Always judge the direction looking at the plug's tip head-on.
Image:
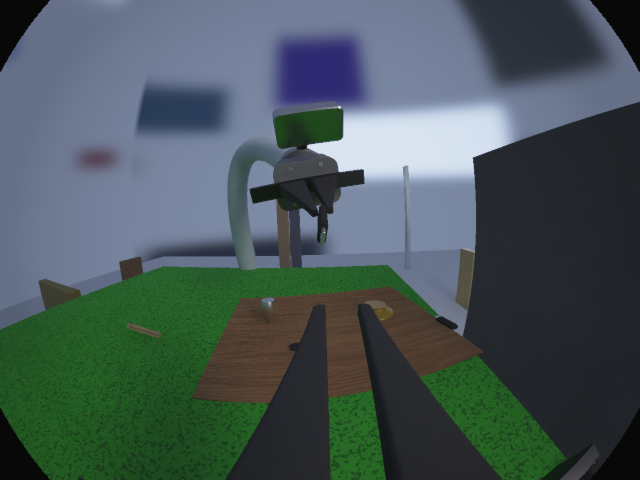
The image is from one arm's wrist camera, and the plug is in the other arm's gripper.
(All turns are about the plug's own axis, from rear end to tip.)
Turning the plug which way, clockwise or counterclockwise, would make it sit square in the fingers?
counterclockwise
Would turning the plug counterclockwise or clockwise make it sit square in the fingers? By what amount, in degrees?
16° counterclockwise
